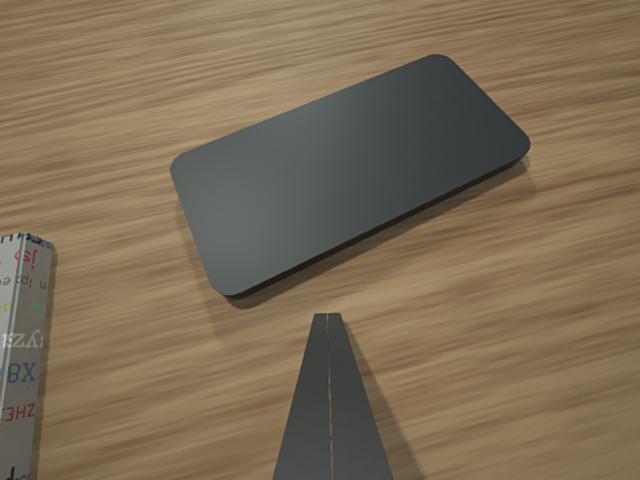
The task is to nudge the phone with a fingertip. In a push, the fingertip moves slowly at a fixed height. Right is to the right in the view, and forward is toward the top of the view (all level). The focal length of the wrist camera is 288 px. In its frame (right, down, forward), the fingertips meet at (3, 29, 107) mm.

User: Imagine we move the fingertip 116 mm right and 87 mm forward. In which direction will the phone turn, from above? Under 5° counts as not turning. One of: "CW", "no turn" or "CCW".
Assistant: no turn

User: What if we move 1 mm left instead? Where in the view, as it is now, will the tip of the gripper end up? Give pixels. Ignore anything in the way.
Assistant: (324, 317)

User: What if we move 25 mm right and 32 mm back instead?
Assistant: (404, 417)
